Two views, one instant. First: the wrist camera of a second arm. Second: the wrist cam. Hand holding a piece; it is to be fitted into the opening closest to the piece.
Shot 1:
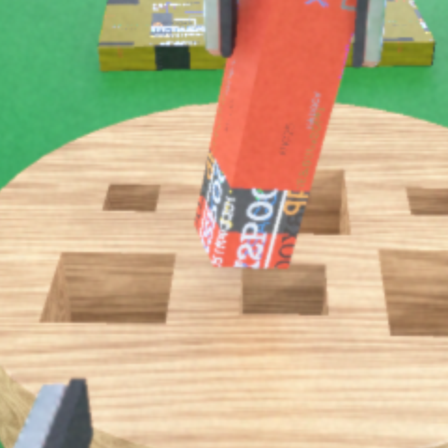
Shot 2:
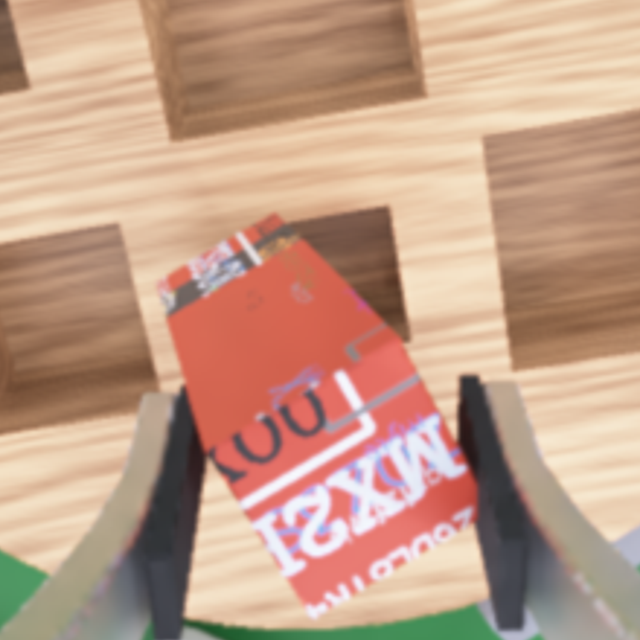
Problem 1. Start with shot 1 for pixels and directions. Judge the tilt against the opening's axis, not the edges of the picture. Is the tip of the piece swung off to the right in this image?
No.

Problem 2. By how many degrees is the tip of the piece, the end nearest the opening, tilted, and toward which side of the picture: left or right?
12.1° to the left

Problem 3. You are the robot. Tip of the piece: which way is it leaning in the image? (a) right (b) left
b

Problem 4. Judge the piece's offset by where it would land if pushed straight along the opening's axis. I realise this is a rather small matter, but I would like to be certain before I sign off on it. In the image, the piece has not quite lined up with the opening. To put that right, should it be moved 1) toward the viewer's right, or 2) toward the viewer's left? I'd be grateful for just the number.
1

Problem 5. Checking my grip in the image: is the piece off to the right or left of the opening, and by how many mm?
Left, 11 mm

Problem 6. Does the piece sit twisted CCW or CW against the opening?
It sits twisted 18.0° CCW.

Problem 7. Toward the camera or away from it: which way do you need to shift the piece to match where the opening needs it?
Toward

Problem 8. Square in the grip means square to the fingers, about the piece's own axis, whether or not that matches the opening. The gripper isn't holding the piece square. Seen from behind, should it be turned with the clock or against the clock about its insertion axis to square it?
It should be turned with the clock.

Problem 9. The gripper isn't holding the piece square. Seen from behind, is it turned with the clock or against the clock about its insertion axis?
It's turned against the clock.

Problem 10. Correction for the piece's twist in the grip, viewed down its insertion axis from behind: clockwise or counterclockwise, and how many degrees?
Clockwise 26.5°

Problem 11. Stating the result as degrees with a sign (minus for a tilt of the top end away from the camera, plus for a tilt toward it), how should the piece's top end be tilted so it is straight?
+3.8°
